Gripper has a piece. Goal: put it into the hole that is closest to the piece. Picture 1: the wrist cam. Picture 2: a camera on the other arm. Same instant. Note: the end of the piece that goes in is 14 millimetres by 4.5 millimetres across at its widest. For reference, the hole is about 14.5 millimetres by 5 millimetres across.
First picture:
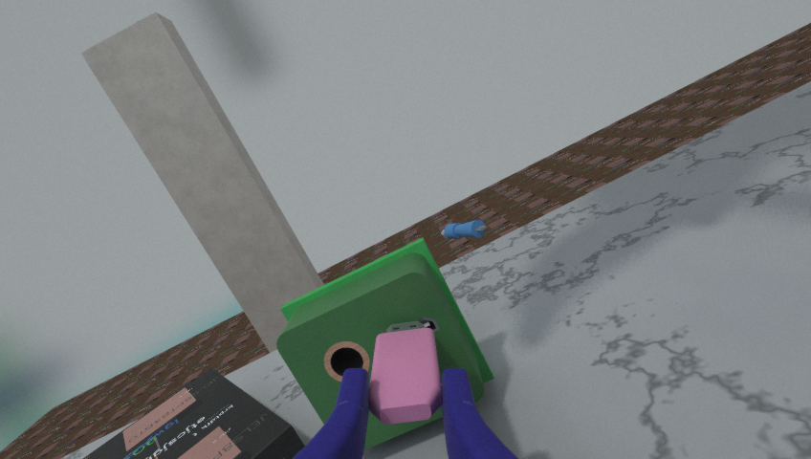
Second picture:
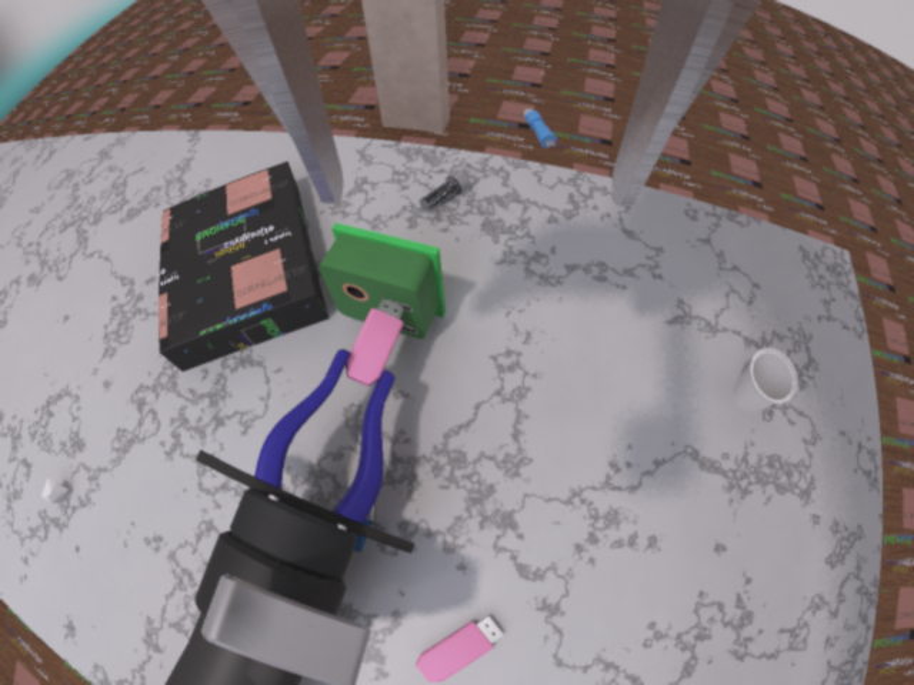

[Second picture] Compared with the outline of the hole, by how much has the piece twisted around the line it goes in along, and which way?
Clockwise, 19°.
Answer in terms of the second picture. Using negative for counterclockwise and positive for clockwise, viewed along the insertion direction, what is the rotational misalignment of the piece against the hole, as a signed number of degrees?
+19°
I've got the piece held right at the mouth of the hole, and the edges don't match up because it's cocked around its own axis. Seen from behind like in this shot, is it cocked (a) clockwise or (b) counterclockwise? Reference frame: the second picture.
a
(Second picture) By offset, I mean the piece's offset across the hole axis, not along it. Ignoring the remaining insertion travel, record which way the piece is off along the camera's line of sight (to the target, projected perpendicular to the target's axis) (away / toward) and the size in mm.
Toward, 2.7 mm
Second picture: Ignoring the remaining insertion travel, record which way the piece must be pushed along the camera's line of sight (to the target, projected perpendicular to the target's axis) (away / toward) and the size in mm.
Away, 2.7 mm
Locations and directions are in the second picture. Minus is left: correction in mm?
3.7 mm
